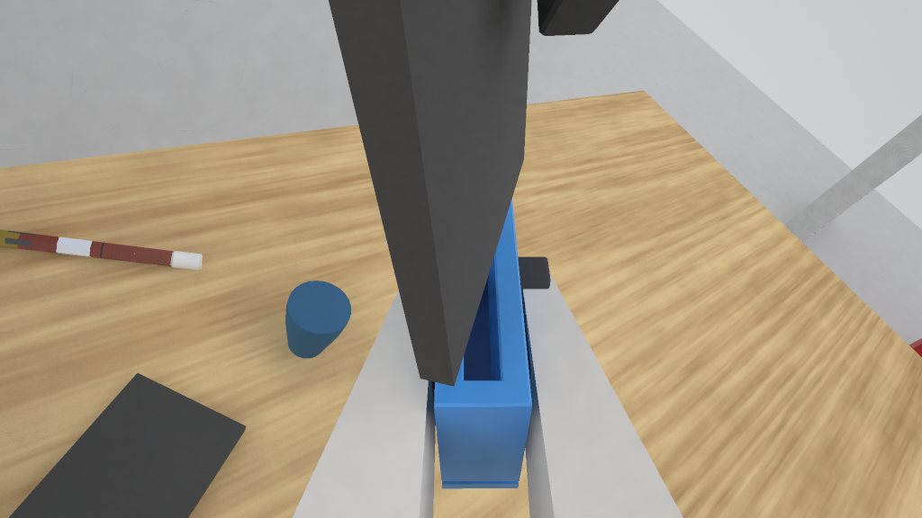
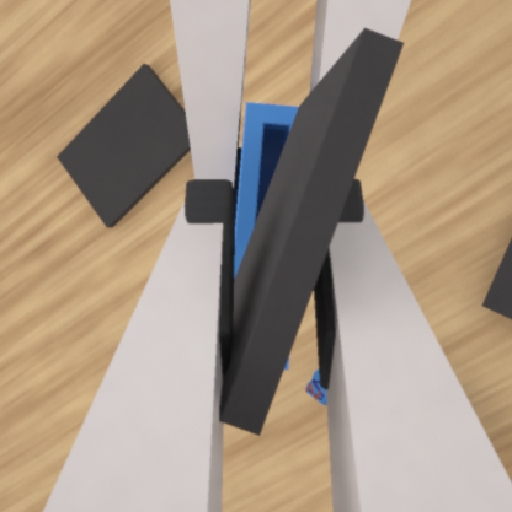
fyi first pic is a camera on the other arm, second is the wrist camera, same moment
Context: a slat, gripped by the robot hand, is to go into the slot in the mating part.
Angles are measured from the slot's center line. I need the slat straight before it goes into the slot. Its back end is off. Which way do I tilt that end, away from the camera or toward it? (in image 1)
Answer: Away from the camera.
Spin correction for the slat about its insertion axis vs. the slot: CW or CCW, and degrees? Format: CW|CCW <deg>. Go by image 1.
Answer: CCW 16
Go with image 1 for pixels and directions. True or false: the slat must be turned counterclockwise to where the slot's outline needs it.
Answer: True
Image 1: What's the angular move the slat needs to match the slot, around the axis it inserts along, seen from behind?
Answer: 16 degrees counterclockwise
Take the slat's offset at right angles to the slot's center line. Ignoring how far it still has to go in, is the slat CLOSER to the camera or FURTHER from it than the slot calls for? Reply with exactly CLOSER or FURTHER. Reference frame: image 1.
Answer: CLOSER
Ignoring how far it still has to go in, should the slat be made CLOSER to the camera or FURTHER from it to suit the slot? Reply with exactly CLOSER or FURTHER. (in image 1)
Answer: FURTHER
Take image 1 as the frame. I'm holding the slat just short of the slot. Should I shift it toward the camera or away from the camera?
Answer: I should shift it away from the camera.
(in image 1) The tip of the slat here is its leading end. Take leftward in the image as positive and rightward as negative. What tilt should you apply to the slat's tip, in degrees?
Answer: 2°
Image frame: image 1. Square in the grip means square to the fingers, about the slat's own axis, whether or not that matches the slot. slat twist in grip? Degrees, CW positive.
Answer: +21°
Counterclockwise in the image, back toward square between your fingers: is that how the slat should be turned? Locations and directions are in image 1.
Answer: Yes
